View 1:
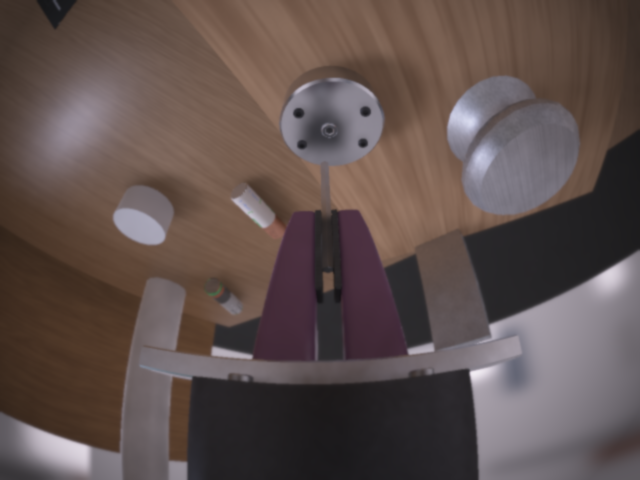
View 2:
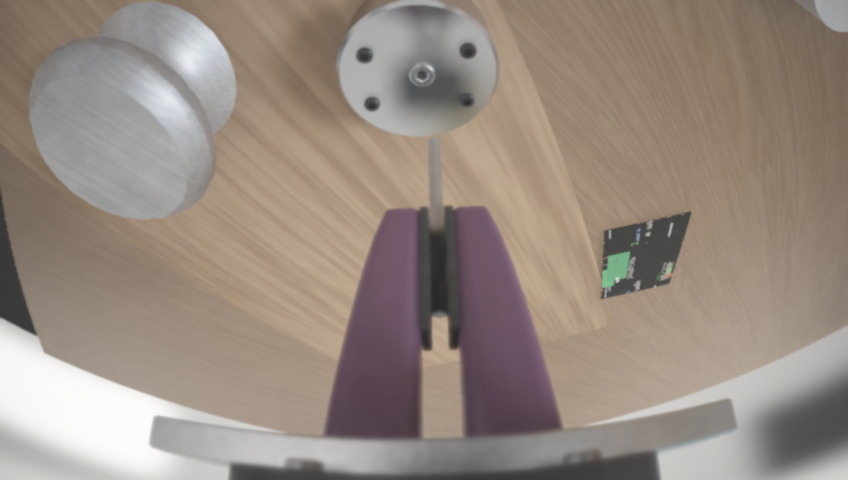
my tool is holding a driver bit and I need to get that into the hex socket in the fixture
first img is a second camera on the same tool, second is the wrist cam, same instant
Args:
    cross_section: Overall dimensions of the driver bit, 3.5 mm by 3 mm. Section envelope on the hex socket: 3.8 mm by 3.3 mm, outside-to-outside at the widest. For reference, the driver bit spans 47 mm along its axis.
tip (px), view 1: [324, 164]
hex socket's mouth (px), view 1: [329, 131]
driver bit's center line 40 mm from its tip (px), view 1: [327, 250]
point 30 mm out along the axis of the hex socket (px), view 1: [332, 172]
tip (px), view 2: [434, 141]
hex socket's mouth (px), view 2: [422, 76]
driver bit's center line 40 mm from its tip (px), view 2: [438, 283]
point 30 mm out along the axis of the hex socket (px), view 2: [422, 138]
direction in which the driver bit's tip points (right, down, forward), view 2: [-0.01, -0.84, 0.55]
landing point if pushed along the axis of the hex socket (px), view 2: [432, 83]
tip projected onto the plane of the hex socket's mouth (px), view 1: [323, 126]
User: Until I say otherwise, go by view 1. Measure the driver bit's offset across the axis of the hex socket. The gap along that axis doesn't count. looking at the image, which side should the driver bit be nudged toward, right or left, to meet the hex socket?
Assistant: right
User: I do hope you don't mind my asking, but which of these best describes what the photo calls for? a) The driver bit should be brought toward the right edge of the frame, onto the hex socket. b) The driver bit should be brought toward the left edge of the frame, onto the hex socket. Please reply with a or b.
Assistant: a
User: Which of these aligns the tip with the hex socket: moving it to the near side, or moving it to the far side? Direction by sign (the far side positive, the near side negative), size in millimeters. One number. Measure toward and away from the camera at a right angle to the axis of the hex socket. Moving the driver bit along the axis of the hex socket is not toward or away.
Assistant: 3
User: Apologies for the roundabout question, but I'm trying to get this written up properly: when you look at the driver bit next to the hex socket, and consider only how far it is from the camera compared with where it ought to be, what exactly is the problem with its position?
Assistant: It's too close to the camera
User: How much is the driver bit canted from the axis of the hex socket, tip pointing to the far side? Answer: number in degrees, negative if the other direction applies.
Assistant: 3
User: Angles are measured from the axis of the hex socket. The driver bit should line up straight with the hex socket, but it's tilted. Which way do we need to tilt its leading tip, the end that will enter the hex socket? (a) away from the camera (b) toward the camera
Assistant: b
